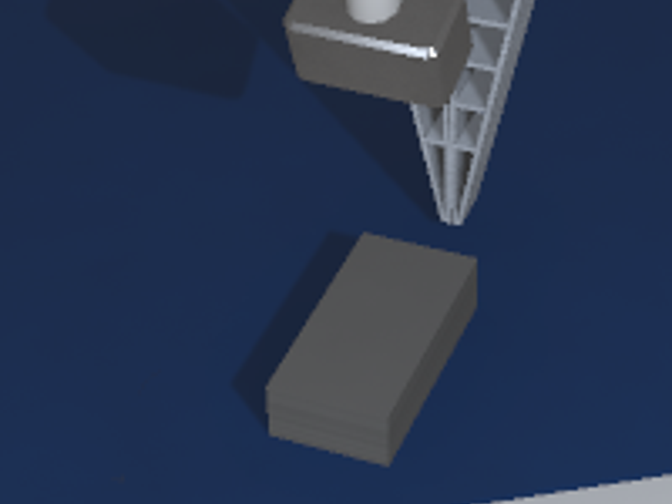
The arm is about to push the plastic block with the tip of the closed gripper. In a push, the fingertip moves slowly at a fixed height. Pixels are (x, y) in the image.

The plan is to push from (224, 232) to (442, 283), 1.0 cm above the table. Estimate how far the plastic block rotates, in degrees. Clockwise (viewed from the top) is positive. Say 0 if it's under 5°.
35
